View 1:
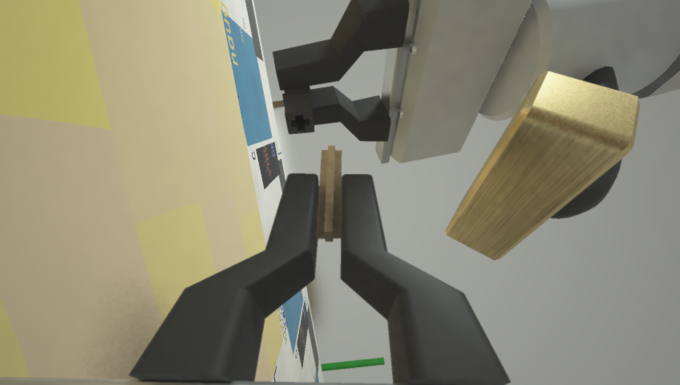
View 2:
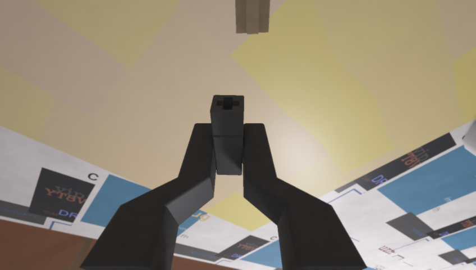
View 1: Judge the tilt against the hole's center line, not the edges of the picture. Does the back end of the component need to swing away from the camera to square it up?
No

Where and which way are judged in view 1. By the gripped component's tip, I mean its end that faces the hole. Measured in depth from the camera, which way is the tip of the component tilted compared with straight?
Toward the camera

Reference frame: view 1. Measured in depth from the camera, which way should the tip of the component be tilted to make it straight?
Away from the camera

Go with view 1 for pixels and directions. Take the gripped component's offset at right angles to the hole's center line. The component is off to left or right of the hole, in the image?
Right

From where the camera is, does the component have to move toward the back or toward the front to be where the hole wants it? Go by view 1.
back

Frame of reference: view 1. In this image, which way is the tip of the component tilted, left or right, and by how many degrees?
Right, 8 degrees

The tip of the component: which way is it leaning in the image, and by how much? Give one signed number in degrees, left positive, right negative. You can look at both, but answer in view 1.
-8°

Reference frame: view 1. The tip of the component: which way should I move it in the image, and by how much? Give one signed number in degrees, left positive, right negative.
8°
